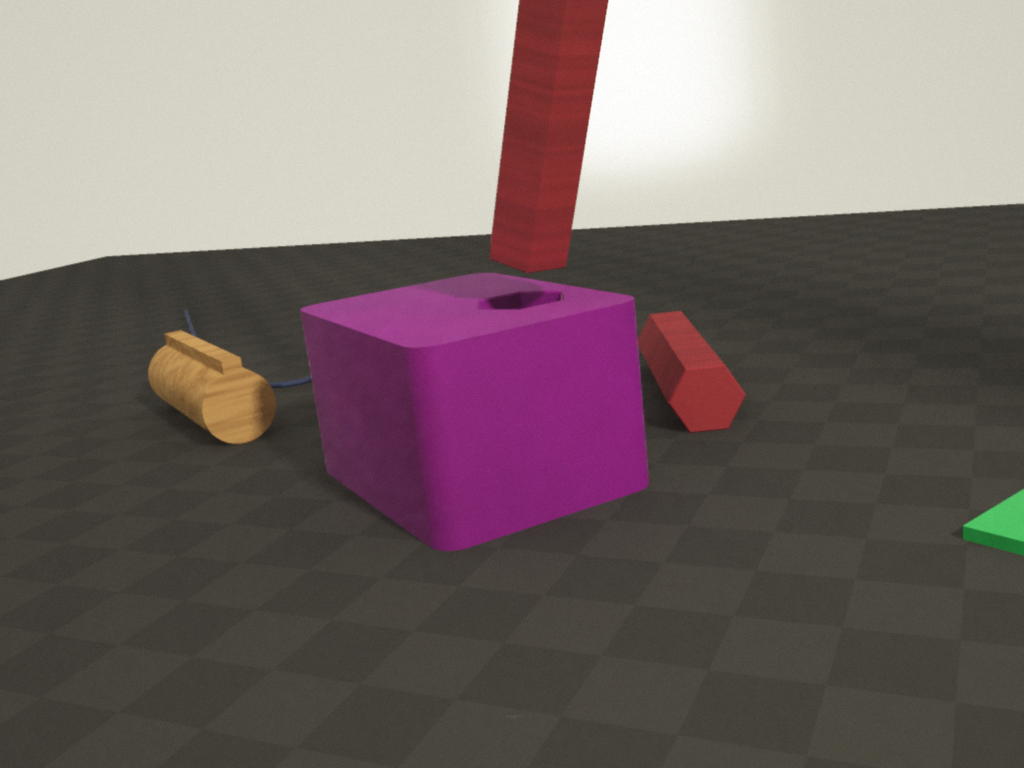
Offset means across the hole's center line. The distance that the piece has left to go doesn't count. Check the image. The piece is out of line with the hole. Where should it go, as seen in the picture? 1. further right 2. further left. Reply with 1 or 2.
2
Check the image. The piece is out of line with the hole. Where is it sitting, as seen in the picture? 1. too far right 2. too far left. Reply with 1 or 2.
1
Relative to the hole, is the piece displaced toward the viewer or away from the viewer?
Away from the viewer
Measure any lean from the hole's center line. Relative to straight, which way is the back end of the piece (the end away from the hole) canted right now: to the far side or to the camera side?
Camera side
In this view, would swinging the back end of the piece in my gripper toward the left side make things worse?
No
